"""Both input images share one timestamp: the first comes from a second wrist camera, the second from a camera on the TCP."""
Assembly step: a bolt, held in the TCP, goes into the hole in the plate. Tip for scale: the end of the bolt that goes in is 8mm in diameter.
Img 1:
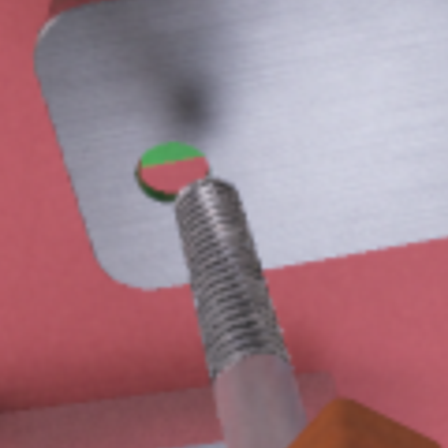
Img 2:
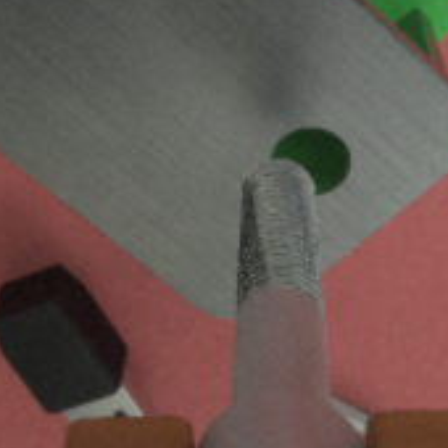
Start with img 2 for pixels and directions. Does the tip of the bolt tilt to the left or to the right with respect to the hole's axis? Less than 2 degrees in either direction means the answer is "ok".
ok
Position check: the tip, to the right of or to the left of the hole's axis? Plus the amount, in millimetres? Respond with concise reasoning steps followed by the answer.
Tip at (278, 191), hole at (310, 162)
Gap along the axis ≈ 8.6 mm
Pushed straight in, it lands at (277, 146)
Its miss has a component of 32.7 px to the left
Scale that way ≈ 8.73 px/mm
Offset = 32.7 / 8.73 = 3.7 mm
=> left, 3.7 mm
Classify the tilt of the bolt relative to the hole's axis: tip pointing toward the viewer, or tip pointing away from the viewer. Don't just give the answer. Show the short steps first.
If it were straight, the bolt would be seen about 35° from end-on
It's seen about 26° from end-on
Its back end leans 35 - 26 = 9° toward the viewer, so its tip points away from the viewer
=> away
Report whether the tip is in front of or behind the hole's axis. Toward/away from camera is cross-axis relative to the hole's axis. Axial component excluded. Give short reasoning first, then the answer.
Img 2: tip at (278, 191), hole at (310, 162)
Img 1: tip at (206, 202), hole at (172, 173)
Let g be the gap along the axis, d the offset away from img 2's camera, and s the offset to the right in img 2
s ≈ -3.7 mm
In img 2 it looks 2.8 mm out along the axis: 0.56 g + 0.83 d + 0.02 s = 2.8
In img 1 it looks 3.3 mm out along the axis: 0.58 g - 0.41 d + 0.7 s = 3.3
Solving: g = 8.5 mm, d = -2.3 mm
=> in front
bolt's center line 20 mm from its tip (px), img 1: (241, 334)
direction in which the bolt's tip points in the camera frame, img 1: [-0.20, -0.54, 0.82]
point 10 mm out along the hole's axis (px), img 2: (314, 214)
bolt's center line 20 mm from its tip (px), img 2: (279, 290)
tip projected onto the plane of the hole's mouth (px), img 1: (204, 159)
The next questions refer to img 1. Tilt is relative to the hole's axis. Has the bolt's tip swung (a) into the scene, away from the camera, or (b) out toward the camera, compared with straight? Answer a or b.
b
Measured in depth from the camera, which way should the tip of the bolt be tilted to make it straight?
Away from the camera
